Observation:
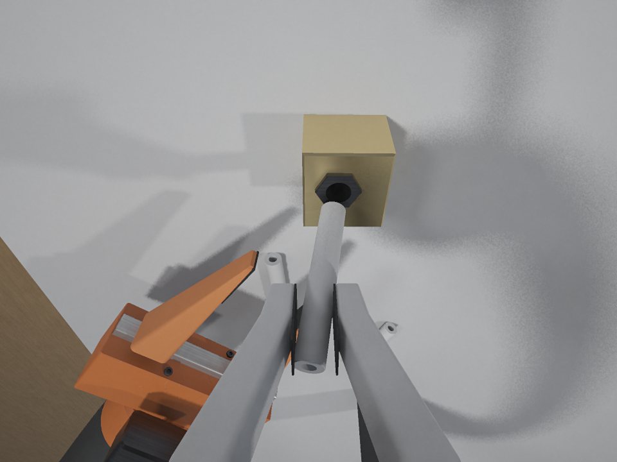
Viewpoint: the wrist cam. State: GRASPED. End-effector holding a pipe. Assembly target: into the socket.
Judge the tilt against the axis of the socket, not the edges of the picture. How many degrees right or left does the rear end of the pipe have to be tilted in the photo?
9° right.
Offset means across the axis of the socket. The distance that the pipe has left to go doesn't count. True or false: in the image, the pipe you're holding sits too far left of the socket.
True
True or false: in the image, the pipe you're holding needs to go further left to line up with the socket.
False
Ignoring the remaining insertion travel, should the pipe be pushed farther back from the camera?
No.
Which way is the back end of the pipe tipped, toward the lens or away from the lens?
Away from the lens
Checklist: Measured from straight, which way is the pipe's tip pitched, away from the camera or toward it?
The tip is pitched 4° toward the camera.
